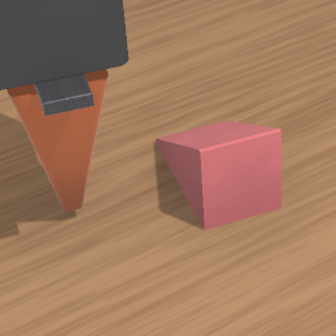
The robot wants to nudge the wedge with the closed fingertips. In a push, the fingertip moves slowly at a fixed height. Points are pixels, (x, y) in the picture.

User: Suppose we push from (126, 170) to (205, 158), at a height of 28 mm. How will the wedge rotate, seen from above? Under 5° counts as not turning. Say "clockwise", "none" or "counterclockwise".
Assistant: counterclockwise
